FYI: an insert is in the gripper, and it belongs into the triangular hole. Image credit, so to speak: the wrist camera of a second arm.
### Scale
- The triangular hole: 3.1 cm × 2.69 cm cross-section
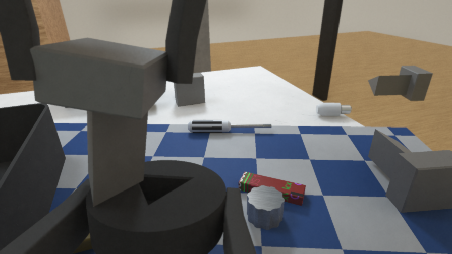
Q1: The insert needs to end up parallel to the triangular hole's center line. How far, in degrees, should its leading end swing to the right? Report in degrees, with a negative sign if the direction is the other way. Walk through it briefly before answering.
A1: Leading end at (109, 185)
50 mm back along its center line: (110, 90)
If it were straight, that would be at (99, 86)
The difference has a component of 11.3 px to the right
At about 2.44 px/mm, that's 11.3 / 2.44 = 4.6 mm
Its tail end leans asin(4.6 / 50) = 5° that way, so its leading end points to the left
Answer: +5
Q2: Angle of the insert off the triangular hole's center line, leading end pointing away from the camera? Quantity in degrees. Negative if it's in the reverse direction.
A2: +7
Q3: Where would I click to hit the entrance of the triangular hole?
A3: (158, 184)
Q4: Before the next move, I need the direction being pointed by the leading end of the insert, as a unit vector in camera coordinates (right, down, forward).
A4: [-0.17, 0.91, 0.38]
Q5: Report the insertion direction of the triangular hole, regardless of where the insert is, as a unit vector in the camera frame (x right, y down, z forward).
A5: [-0.04, 0.95, 0.31]
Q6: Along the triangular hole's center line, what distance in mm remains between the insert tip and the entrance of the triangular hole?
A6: 1.4 mm
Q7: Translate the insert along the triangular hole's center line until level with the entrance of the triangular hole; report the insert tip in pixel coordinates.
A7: (109, 187)
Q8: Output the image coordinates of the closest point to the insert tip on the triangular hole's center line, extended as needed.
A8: (158, 181)
